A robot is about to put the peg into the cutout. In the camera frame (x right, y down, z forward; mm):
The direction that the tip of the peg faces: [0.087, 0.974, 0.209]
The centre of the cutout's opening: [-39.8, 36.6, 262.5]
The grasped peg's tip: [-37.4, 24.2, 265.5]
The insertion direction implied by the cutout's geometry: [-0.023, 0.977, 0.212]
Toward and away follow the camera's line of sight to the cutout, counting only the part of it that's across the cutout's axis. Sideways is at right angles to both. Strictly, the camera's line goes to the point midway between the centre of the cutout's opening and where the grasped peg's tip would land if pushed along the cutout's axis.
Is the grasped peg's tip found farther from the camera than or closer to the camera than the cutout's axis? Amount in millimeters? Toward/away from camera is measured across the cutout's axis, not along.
5.2 mm farther
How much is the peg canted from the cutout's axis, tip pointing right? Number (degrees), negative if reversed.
6
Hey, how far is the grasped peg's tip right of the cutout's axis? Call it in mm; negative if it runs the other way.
2.9
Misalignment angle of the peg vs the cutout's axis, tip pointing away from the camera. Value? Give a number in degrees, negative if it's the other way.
-1
